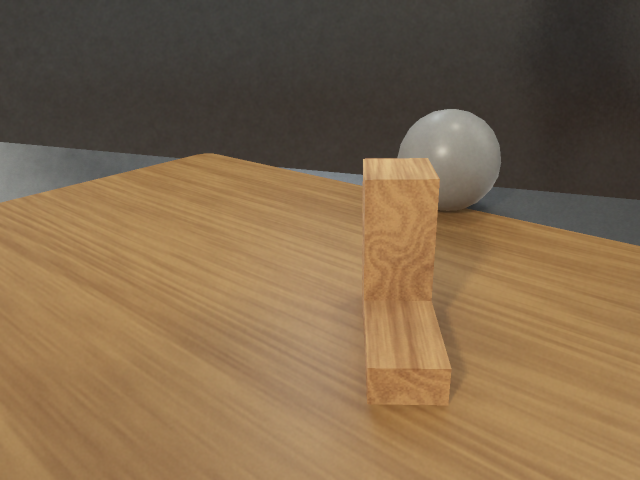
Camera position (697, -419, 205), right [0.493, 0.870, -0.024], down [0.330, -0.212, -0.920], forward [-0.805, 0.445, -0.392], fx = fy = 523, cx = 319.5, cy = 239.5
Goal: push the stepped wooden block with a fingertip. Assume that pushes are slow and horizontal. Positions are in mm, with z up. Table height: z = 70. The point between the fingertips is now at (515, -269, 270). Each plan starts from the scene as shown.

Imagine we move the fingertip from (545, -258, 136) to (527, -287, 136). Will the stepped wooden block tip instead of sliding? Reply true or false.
true

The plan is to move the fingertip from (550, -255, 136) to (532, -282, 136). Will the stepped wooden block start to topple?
Yes

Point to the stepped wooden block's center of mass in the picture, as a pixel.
(397, 267)

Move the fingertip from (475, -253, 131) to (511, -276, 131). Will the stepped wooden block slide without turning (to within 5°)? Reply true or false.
true

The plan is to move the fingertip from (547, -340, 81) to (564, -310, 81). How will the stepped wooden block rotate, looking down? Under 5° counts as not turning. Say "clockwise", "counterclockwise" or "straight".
counterclockwise
